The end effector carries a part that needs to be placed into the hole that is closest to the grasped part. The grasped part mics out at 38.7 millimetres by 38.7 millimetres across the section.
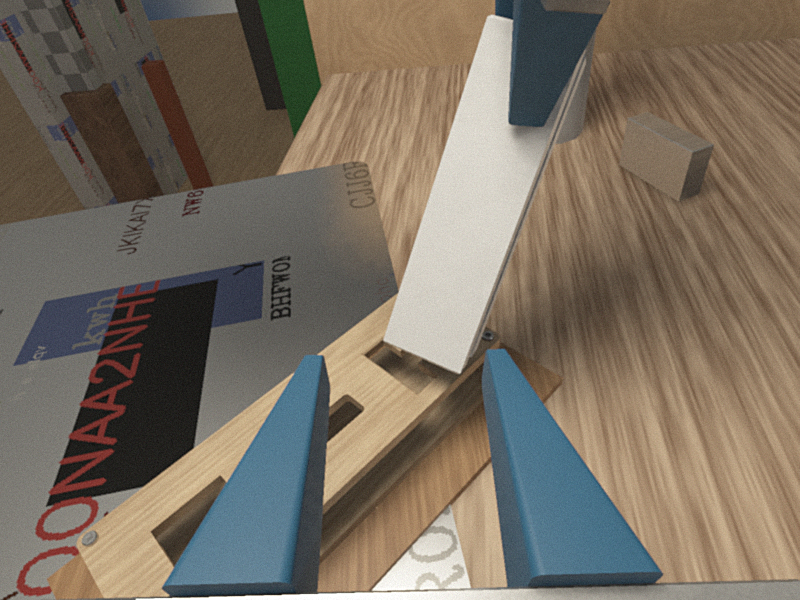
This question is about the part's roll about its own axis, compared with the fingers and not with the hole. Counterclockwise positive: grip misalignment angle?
-25°
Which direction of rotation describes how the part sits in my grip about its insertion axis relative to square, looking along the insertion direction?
Clockwise
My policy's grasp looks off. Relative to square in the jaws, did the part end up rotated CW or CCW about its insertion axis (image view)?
CW
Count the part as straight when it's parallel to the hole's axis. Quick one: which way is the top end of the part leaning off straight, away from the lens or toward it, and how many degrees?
Away from the lens, 24°
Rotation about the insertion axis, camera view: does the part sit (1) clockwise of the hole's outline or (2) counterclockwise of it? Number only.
2
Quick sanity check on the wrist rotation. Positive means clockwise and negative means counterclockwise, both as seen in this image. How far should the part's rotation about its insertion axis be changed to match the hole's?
22°
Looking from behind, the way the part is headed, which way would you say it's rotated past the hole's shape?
Counterclockwise.
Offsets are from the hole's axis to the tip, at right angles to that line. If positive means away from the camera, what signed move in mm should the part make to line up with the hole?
+11.4 mm
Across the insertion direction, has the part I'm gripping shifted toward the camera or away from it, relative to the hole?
It has shifted toward the camera.
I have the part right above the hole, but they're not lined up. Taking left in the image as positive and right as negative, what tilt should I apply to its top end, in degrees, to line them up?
24°
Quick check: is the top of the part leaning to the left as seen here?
No.
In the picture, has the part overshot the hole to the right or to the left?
It has overshot to the right.
